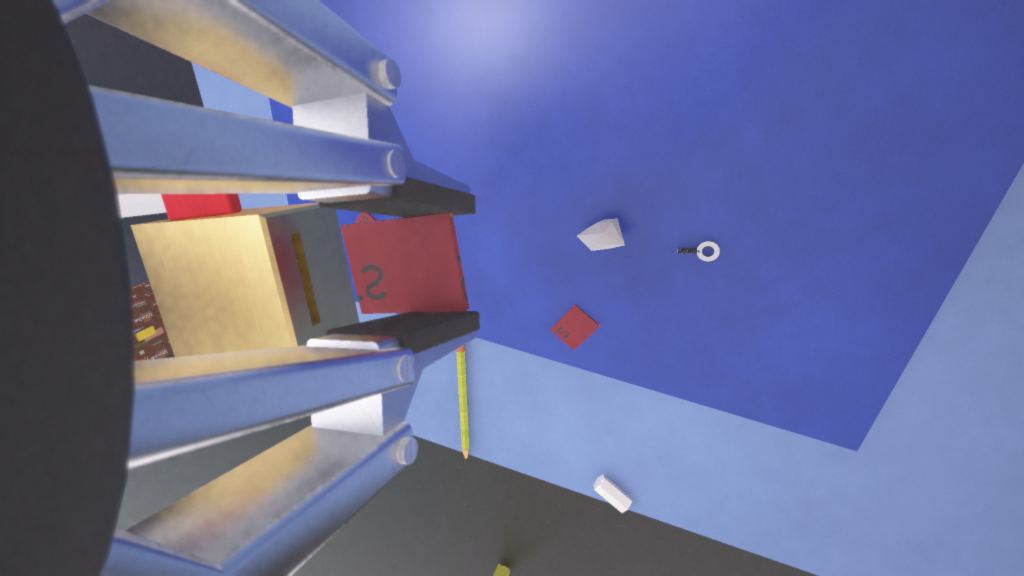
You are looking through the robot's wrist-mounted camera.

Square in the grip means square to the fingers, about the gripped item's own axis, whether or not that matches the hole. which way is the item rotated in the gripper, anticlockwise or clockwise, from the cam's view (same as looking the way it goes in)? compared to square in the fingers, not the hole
anticlockwise

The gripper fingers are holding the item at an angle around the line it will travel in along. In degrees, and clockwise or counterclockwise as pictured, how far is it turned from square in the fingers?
13 degrees, counterclockwise

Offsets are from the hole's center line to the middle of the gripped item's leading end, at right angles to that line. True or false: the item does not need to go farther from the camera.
True

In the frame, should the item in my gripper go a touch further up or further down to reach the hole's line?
down

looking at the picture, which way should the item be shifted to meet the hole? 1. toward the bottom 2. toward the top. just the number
1

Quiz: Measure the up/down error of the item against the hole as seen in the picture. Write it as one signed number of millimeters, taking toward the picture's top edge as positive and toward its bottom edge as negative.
+2.4 mm

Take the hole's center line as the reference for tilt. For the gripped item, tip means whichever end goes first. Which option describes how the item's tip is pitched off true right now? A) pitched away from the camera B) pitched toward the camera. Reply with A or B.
A

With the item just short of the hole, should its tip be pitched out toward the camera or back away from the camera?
Out toward the camera

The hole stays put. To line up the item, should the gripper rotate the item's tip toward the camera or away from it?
Rotate the tip 2° toward the camera.

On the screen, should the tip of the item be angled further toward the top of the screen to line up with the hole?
Yes
